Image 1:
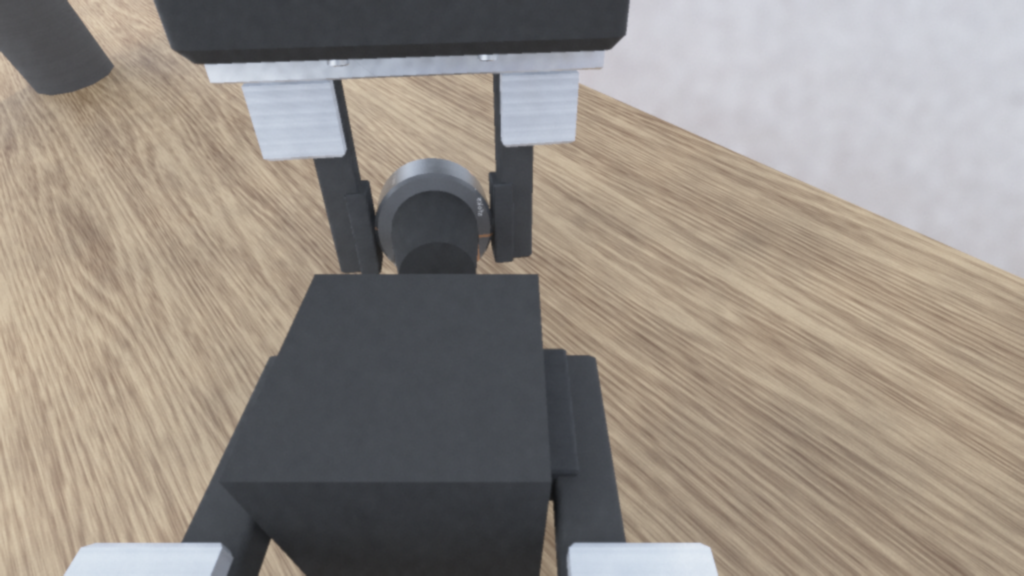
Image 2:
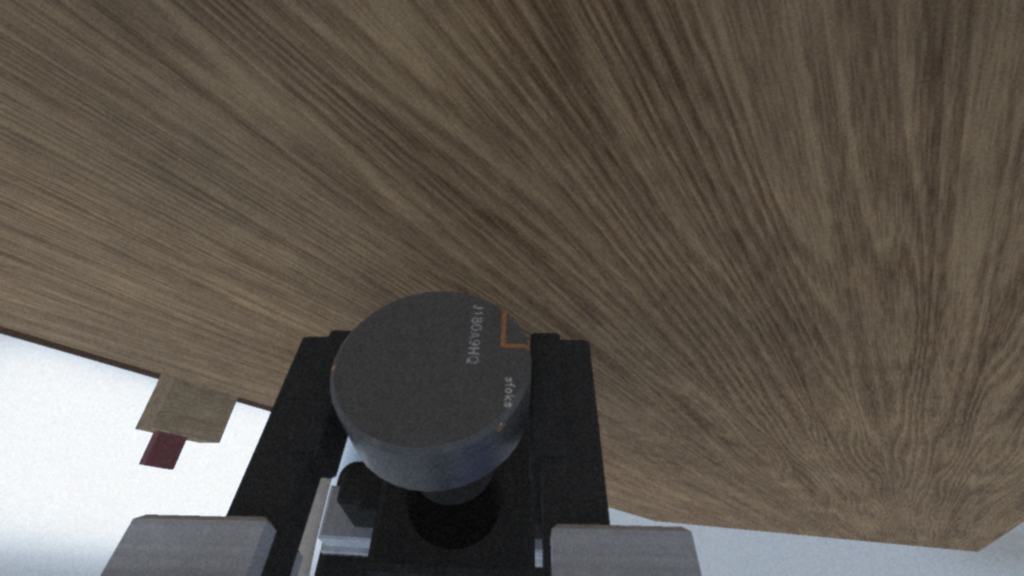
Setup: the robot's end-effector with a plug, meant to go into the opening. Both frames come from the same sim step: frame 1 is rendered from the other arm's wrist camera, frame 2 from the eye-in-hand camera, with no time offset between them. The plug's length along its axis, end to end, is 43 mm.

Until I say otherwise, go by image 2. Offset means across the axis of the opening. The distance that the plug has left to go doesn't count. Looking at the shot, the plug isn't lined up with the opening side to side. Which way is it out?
Left
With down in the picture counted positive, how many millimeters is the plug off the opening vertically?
-2.9 mm
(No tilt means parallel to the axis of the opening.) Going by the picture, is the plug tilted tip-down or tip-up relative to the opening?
tip-down
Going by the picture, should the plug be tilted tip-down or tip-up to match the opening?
tip-up
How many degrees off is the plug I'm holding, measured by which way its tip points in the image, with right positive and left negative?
8.8°
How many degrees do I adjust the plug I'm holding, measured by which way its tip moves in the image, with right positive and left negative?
-8.8°
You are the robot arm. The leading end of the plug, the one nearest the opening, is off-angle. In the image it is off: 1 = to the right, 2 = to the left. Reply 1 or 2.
1
